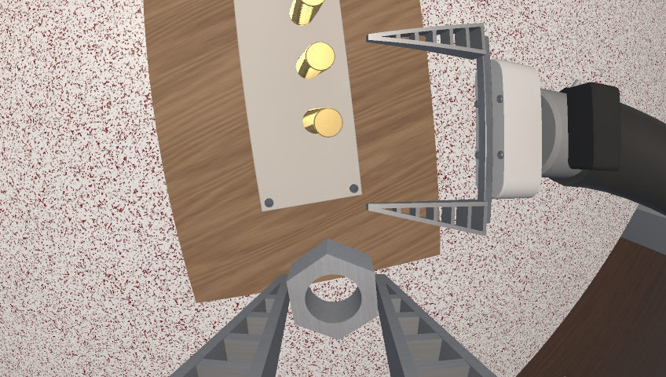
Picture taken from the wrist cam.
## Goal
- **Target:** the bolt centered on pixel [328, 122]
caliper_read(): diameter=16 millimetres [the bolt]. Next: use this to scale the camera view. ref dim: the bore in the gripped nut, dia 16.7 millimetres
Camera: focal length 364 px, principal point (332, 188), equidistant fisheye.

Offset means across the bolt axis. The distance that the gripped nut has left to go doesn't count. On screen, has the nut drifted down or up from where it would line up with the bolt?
Down
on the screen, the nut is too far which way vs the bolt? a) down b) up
a
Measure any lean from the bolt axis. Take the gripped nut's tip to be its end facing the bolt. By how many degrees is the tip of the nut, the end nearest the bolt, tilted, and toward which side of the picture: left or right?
12.3° to the right
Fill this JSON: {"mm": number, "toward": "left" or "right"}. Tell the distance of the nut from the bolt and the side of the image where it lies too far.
{"mm": 14.9, "toward": "left"}
